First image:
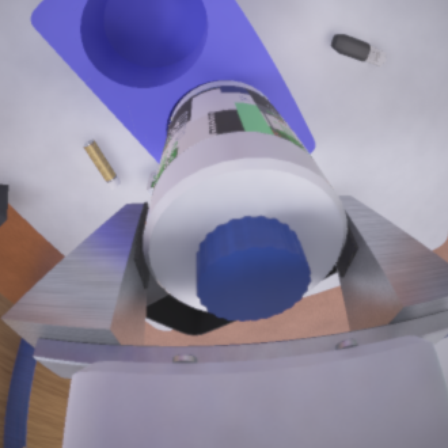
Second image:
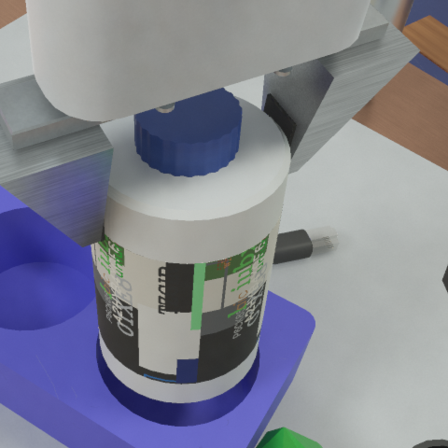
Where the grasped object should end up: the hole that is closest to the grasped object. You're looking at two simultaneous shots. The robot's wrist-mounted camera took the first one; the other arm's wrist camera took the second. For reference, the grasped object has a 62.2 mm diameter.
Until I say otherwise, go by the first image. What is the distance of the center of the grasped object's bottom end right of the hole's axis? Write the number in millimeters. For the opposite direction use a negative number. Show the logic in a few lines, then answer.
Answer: Leading end at (224, 133), hole at (222, 133)
Gap along the axis ≈ 4.9 mm
Pushed straight in, it lands at (224, 129)
Its miss has a component of 2.4 px right
Scale that way ≈ 1.74 px/mm
Offset = 2.4 / 1.74 = 1.4 mm
So: 1.4
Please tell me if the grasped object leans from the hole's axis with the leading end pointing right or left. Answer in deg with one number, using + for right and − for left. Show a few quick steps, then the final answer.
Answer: Leading end at (224, 133)
50 mm back along its center line: (233, 177)
If it were straight, that would be at (232, 188)
The difference has a component of 2.6 px right
At about 2.37 px/mm, that's 2.6 / 2.37 = 1.1 mm
Its back end leans asin(1.1 / 50) = 1° that way, so its leading end points left
So: -1
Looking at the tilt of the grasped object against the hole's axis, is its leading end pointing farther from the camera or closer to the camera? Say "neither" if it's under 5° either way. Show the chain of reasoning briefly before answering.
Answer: Leading end at (224, 133)
50 mm back along its center line: (233, 177)
If it were straight, that would be at (232, 188)
The difference has a component of 10.6 px closer to the camera
At about 1.87 px/mm, that's 10.6 / 1.87 = 5.7 mm
Its back end leans asin(5.7 / 50) = 7° that way, so its leading end points farther from the camera
So: farther
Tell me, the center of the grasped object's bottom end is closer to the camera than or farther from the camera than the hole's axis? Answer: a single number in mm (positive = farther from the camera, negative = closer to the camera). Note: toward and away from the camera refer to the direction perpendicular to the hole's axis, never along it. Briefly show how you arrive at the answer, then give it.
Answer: The first image: leading end at (224, 133), hole at (222, 133)
The second image: leading end at (178, 337), hole at (177, 349)
Let g be the gap along the axis, d the offset away from the first image's camera, and s the offset to the right in the first image
s ≈ 1.4 mm
In the first image it looks 0.3 mm out along the axis: 0.47 g + 0.88 d - 0.01 s = 0.3
In the second image it looks 4.7 mm out along the axis: 0.49 g - 0.65 d + 0.57 s = 4.7
Solving: g = 4.9 mm, d = -2.3 mm
So: -2.3
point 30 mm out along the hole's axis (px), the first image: (226, 161)
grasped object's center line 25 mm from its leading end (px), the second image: (180, 296)
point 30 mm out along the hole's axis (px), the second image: (183, 308)
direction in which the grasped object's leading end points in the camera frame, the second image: [0.01, 0.69, 0.73]
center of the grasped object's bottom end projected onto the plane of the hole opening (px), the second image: (177, 343)
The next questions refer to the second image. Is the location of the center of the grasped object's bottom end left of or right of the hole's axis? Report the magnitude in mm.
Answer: 0.4 mm left
